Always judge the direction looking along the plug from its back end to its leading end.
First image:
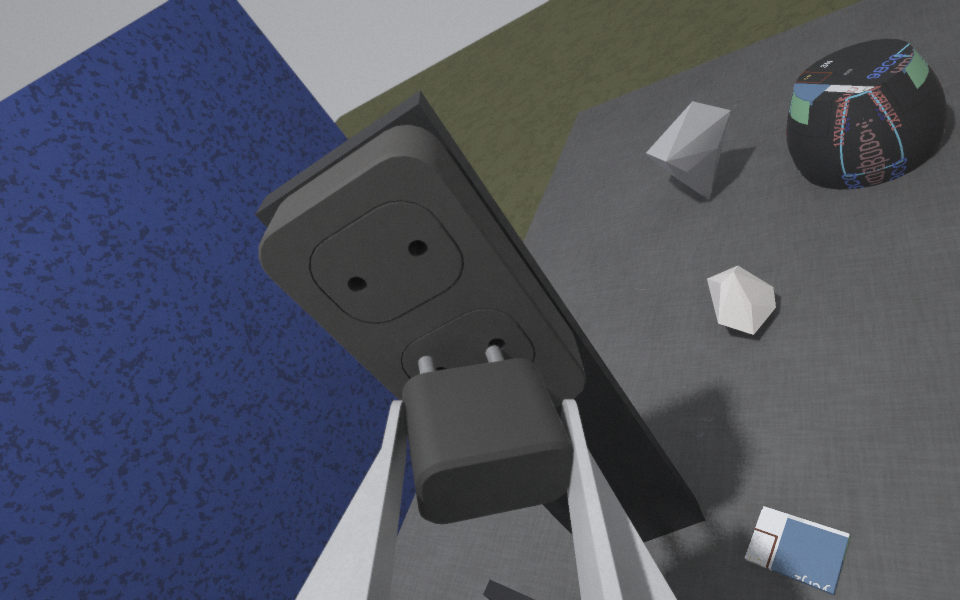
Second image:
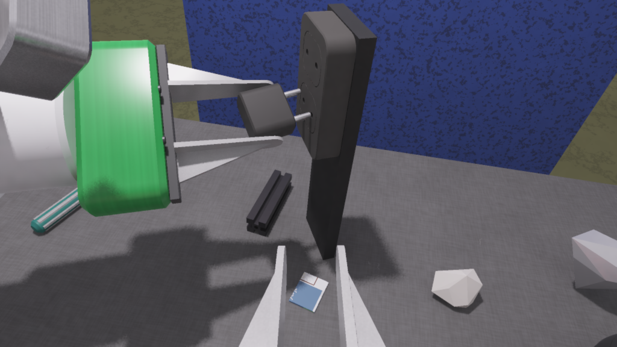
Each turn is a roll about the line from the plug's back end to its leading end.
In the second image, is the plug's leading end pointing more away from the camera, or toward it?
Away
